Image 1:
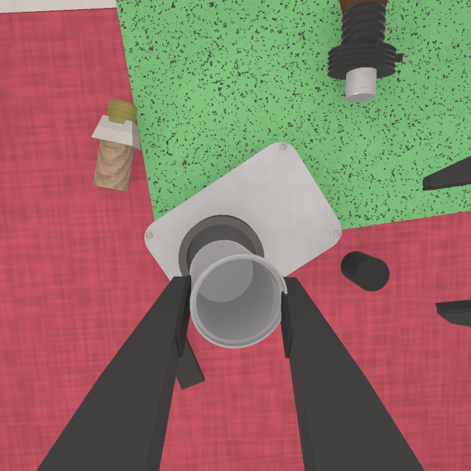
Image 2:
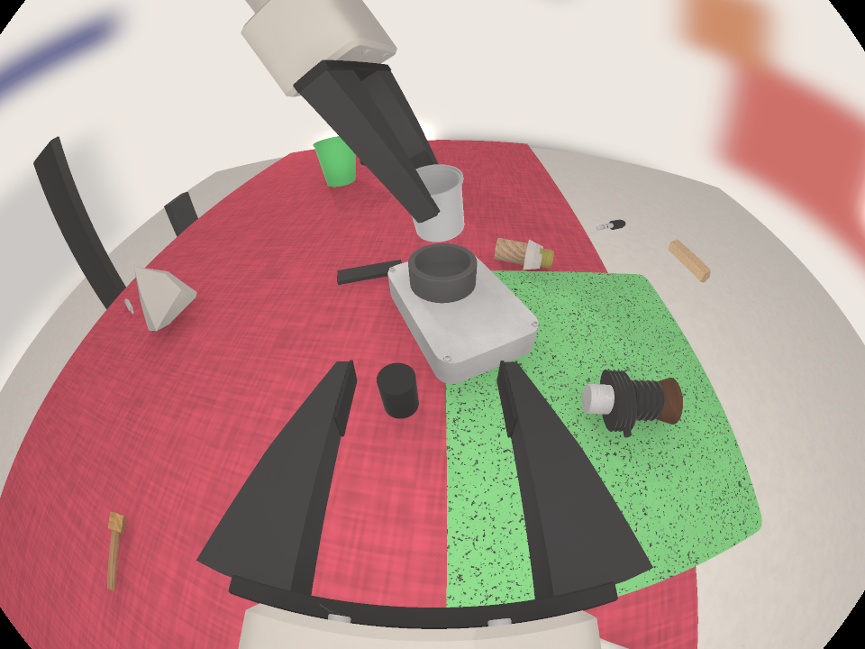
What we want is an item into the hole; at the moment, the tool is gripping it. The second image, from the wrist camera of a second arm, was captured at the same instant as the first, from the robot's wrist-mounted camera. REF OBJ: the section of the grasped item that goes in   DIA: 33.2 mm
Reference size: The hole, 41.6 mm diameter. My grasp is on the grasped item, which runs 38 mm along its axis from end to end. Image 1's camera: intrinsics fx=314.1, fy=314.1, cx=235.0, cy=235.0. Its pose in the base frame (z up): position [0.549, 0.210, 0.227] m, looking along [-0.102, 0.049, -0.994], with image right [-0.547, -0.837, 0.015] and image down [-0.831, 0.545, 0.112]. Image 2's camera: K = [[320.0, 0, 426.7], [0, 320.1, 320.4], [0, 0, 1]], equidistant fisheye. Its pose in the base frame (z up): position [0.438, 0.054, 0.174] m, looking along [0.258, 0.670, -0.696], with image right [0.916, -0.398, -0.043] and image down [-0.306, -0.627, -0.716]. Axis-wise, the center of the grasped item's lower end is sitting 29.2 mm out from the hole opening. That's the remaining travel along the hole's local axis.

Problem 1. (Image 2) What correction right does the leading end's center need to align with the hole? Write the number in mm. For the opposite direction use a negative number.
1.2
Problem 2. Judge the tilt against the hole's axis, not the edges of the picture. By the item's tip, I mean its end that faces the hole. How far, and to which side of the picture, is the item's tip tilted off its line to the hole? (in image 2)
6.9° to the right
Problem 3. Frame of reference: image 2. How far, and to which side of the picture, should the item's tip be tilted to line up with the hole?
6.9° to the left
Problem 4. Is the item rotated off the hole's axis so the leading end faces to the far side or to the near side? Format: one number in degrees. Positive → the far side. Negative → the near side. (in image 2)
11.0
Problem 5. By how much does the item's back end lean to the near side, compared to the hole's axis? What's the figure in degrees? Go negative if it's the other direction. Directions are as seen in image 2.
11.0
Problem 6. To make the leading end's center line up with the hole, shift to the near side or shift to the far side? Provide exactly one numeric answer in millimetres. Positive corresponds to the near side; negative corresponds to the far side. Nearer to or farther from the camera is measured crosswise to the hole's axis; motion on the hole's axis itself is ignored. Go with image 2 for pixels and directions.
-1.4
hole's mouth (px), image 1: (221, 259)
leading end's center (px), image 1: (222, 272)
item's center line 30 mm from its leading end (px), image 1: (235, 294)
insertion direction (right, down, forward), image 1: [-0.01, -0.11, 0.99]
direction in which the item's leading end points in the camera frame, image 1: [-0.22, -0.20, 0.96]
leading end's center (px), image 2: (440, 226)
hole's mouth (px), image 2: (442, 260)
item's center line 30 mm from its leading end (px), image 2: (433, 189)
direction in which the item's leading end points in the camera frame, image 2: [0.17, 0.56, 0.81]
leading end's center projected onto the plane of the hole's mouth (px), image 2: (440, 261)
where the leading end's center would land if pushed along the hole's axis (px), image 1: (224, 260)
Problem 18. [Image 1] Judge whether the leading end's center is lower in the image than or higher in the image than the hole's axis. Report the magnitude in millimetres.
lower, 1.0 mm
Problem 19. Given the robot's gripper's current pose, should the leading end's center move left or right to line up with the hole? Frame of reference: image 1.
left
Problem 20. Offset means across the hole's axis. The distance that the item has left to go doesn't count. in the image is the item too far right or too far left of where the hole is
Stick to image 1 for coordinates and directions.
too far right
